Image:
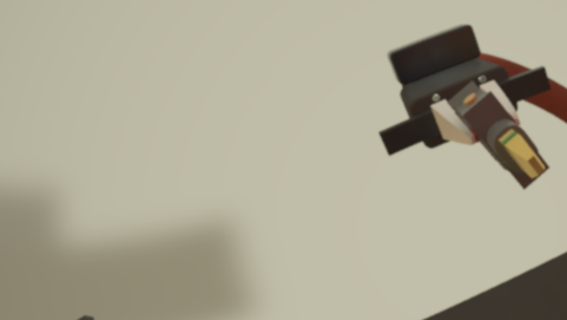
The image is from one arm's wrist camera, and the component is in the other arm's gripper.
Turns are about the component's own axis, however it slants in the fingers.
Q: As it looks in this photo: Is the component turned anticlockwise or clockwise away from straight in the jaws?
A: Anticlockwise
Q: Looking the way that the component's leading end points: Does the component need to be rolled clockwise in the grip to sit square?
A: No
